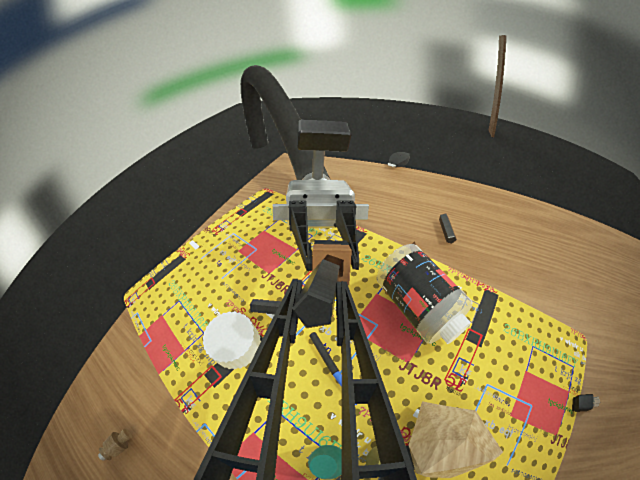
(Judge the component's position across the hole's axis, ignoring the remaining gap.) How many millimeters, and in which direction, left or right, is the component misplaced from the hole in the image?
3 mm, left

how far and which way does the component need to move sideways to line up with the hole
3 mm right

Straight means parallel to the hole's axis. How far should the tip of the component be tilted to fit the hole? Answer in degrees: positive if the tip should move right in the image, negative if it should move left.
-6°

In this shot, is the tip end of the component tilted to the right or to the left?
It's tilted to the right.

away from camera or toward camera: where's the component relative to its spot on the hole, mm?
toward camera, 5 mm

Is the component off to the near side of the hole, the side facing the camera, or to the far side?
near
